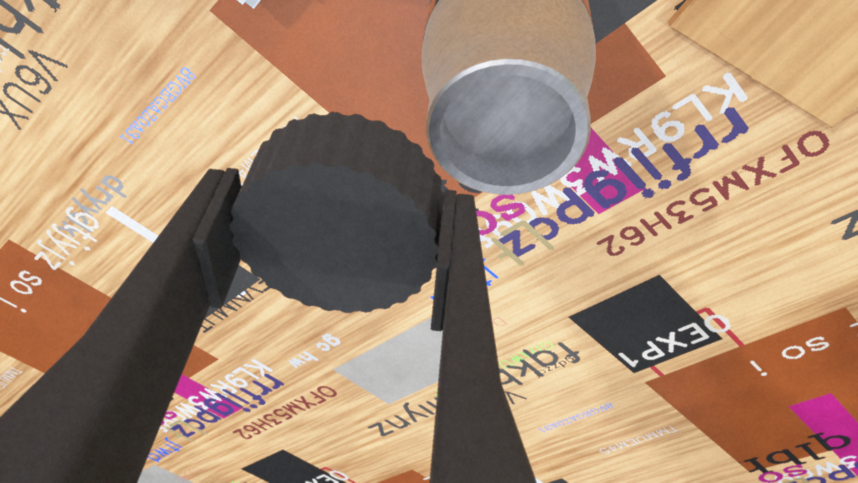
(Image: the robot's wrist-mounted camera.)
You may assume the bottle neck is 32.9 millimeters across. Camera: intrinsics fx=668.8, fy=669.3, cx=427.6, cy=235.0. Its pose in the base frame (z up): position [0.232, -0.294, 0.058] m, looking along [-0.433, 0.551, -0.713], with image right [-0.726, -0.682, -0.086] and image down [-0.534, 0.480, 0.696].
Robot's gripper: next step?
Shift the held lid 0.0300 m to the right and 0.0125 m nearer to the camera. Then slide it straight on.
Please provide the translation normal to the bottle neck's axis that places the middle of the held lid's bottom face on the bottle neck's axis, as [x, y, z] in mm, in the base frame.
[-16.6, -28.0, 0.0]
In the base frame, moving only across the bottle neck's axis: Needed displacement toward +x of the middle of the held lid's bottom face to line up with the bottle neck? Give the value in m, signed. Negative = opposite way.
-0.0166
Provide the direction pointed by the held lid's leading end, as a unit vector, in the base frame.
[0.00, 0.00, -1.00]
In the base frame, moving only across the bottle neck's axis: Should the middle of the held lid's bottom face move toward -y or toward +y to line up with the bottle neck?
-y
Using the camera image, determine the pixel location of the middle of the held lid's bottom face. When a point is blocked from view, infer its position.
(348, 193)
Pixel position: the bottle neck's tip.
(507, 134)
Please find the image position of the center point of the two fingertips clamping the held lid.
(343, 212)
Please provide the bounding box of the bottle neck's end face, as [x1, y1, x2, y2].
[429, 64, 587, 194]
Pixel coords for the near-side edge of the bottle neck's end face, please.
(523, 65)
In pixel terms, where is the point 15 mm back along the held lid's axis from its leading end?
(334, 246)
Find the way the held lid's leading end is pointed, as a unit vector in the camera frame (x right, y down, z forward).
[0.09, -0.70, 0.71]
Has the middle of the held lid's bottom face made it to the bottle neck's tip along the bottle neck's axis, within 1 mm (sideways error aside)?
No
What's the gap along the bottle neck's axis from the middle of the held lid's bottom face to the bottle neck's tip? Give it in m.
0.0103 m
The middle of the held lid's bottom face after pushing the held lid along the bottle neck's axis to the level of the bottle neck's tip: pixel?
(356, 162)
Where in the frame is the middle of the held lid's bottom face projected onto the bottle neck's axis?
(507, 166)
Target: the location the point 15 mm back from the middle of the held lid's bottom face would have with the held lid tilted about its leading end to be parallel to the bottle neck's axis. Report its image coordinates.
(334, 246)
